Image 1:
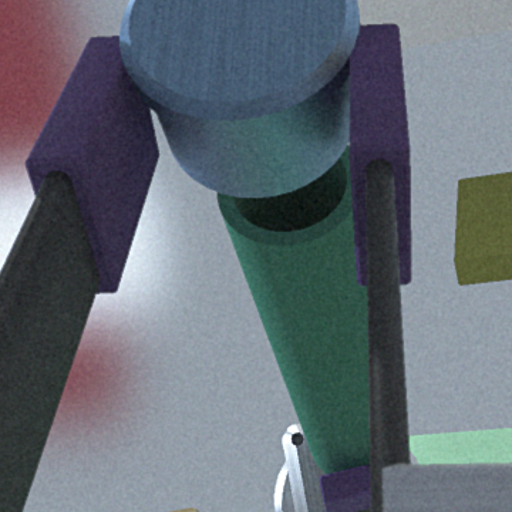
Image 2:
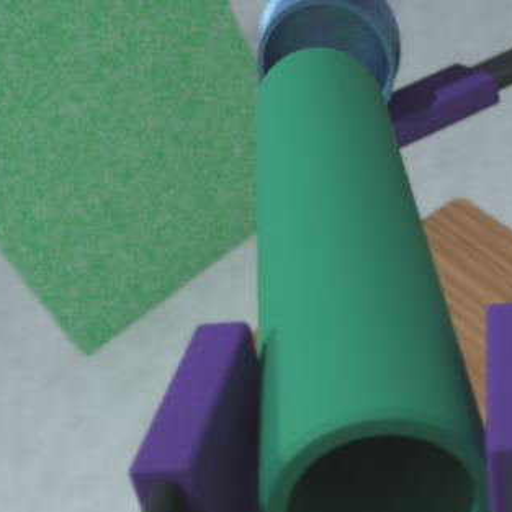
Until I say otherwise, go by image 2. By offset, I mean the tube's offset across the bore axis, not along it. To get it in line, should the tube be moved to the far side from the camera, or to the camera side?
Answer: To the camera side, 2.3 mm.
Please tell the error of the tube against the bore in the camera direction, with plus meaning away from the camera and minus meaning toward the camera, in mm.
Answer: +2.3 mm
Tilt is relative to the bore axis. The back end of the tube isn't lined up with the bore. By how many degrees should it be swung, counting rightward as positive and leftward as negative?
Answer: -6°
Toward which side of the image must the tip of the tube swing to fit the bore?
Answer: Right
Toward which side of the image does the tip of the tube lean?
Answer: Left
